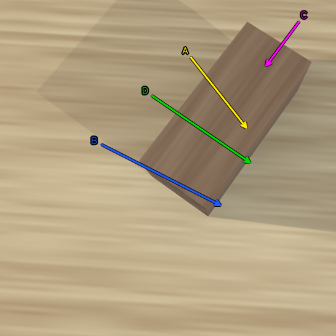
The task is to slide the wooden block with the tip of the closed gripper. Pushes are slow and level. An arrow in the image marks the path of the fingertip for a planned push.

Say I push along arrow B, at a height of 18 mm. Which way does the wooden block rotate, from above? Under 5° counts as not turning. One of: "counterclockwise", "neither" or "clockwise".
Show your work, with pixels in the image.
The push goes from [101, 144] to [220, 204].
In the image, it goes mostly right.
The center of mass is at [226, 122].
The push's line passes below the center of mass.
Pushing right, below the center of mass, turns it counterclockwise.
Answer: counterclockwise
